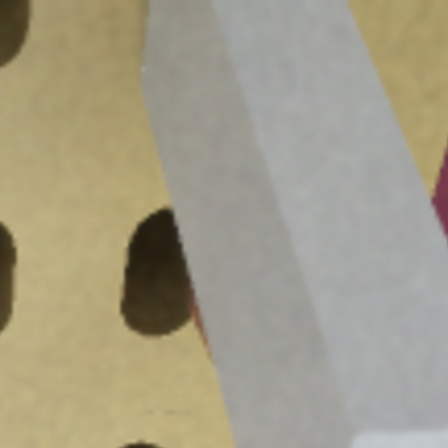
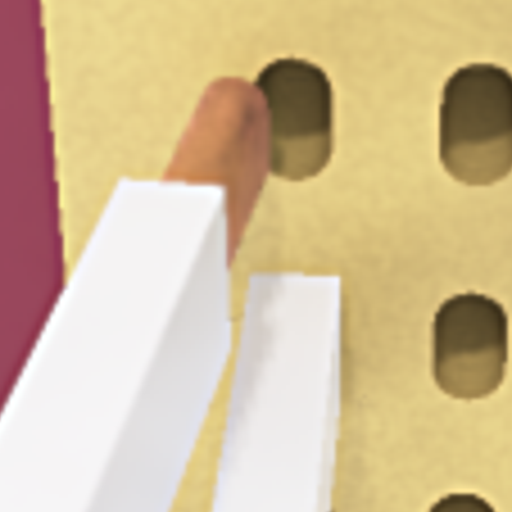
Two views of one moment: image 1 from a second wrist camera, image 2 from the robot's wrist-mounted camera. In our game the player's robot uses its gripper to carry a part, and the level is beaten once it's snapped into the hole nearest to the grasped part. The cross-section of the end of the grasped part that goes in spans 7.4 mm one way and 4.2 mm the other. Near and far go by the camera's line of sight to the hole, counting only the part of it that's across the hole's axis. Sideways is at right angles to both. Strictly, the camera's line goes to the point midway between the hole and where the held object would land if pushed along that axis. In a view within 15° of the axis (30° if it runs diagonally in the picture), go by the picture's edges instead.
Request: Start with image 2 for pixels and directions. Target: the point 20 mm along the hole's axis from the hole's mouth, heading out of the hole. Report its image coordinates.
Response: [267, 295]
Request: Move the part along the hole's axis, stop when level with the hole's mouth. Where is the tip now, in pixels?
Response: [236, 129]
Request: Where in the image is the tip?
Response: [236, 132]
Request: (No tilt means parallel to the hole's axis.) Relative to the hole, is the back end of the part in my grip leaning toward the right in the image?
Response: No
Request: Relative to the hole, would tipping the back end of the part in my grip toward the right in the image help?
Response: Yes
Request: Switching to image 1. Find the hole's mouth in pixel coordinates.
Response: [165, 273]
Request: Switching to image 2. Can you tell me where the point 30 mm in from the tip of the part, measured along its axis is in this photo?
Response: [114, 408]
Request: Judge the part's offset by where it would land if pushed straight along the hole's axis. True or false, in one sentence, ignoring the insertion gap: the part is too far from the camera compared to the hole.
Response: True, it is too far from the camera.
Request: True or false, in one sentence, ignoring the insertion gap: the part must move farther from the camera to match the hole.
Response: False, it must not move farther from the camera.
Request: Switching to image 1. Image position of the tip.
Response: [226, 263]
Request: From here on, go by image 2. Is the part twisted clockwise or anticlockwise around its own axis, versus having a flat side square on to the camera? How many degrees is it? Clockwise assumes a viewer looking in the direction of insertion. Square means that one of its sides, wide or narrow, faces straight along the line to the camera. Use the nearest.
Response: Anticlockwise, 23°
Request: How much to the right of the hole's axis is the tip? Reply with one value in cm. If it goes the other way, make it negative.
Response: -0.32
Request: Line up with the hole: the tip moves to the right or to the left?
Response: Right
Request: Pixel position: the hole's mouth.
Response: [293, 120]
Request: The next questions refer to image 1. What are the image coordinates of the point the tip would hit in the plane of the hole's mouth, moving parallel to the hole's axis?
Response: [225, 260]
